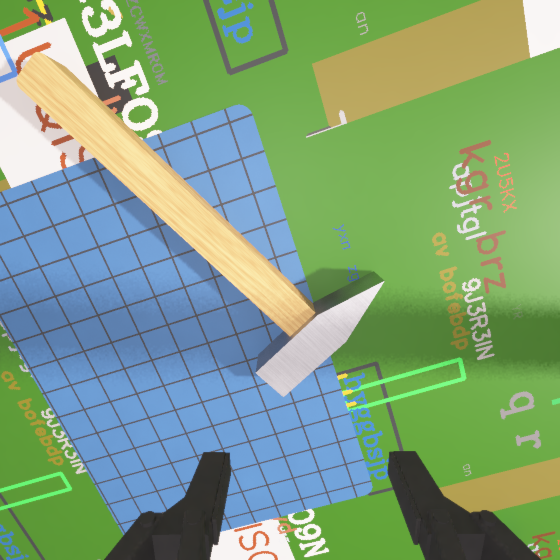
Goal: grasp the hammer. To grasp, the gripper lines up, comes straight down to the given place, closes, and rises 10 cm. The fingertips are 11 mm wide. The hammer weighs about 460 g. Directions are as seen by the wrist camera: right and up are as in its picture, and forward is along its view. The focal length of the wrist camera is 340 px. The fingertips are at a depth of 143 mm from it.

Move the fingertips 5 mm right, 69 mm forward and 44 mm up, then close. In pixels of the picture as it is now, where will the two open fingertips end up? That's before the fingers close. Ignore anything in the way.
(254, 332) and (360, 331)

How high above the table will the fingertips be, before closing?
28 mm

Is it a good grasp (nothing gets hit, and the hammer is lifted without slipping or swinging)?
No.
